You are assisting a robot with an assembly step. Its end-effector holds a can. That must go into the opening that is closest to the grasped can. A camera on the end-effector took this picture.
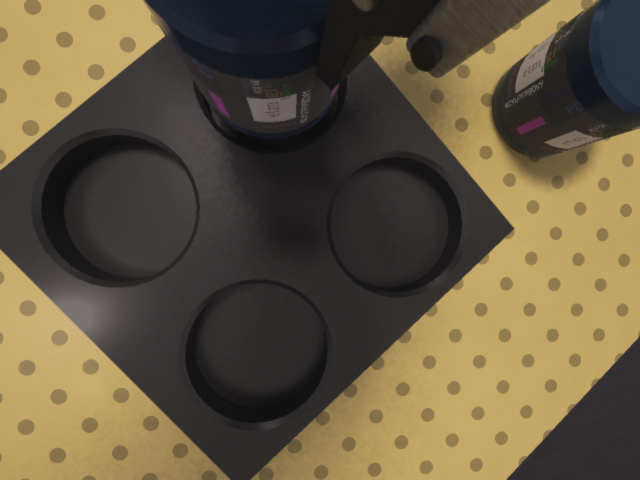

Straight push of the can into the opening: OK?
Yes. It's lined up and straight, so push it straight in.
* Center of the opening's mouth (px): (271, 77)
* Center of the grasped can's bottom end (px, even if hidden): (270, 71)
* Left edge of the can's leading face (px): (205, 76)
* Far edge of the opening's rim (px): (261, 4)
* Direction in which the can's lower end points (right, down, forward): [-0.09, -0.01, 1.00]
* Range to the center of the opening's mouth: 14.1 cm
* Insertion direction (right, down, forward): [-0.09, -0.01, 1.00]
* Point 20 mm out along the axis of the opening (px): (267, 46)
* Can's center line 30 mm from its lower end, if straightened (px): (262, 14)
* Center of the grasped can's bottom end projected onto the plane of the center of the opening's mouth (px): (271, 77)
